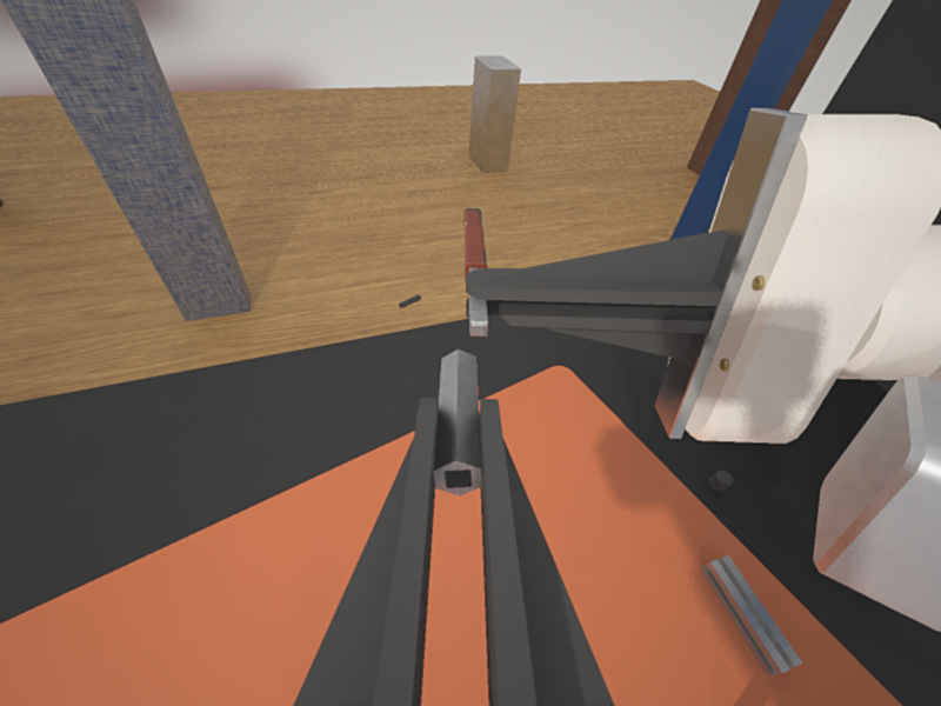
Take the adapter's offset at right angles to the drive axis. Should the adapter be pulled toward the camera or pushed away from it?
pulled
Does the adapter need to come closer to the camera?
Yes.
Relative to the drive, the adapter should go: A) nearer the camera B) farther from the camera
A
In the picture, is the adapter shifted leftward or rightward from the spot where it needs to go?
It's shifted leftward.
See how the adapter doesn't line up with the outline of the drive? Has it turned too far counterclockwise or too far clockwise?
counterclockwise
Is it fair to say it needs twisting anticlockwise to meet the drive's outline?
No
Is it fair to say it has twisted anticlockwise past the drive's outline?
Yes
